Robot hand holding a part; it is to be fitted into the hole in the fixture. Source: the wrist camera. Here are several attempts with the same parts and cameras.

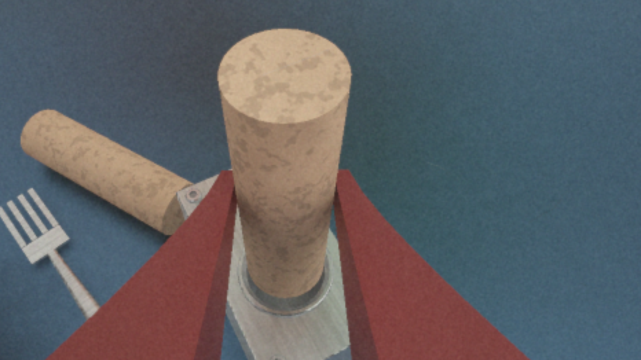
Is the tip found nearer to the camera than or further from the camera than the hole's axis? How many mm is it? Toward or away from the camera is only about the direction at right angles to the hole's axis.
0 mm
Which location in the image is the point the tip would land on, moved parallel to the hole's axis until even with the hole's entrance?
x=285, y=268

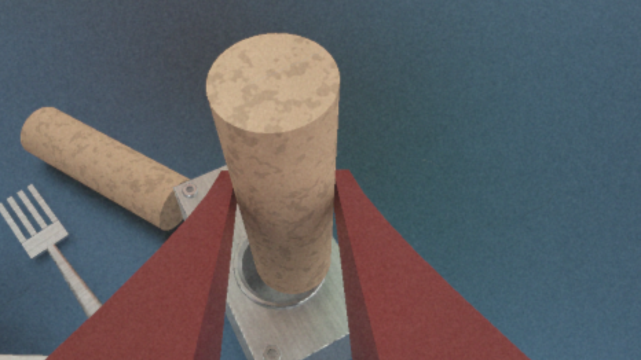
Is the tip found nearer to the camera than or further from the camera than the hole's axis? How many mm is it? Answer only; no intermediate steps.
2 mm nearer
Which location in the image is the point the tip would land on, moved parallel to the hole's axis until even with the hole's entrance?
x=292, y=266
